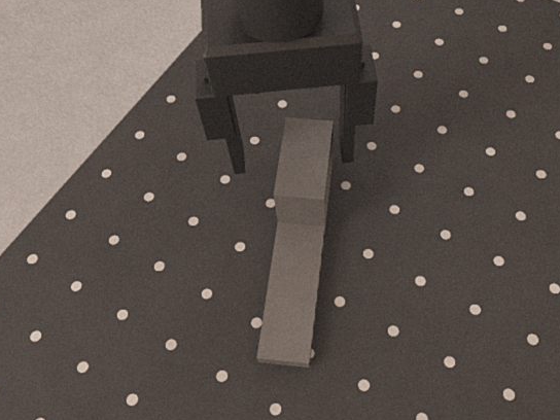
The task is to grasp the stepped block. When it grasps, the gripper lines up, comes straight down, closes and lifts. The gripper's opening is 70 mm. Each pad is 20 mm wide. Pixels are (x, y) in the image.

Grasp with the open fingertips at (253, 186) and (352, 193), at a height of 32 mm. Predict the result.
It's held firmly, and lifts cleanly.
